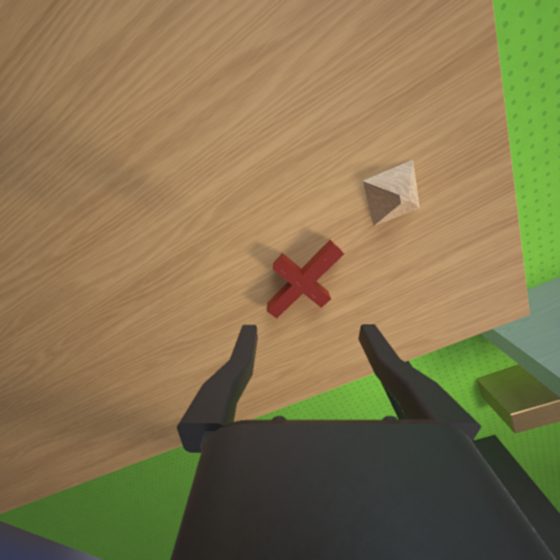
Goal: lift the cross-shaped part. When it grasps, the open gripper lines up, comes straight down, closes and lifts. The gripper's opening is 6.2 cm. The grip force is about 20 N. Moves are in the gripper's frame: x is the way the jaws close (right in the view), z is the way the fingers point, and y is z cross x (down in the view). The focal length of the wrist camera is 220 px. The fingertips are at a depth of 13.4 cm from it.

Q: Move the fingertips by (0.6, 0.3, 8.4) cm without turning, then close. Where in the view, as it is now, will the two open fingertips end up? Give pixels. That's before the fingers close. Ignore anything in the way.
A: (272, 278) and (337, 277)

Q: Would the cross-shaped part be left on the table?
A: No

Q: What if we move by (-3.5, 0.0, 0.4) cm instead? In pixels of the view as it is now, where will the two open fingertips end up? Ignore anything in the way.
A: (202, 328) and (300, 328)

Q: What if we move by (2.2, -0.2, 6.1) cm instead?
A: (290, 285) and (362, 284)

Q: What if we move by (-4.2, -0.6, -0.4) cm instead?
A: (184, 329) and (290, 329)

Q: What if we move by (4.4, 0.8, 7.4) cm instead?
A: (312, 287) and (379, 287)

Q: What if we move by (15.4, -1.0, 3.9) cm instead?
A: (468, 287) and (553, 286)

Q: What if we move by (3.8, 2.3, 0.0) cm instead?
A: (317, 360) and (412, 359)

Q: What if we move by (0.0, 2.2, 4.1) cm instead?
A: (263, 321) and (339, 321)
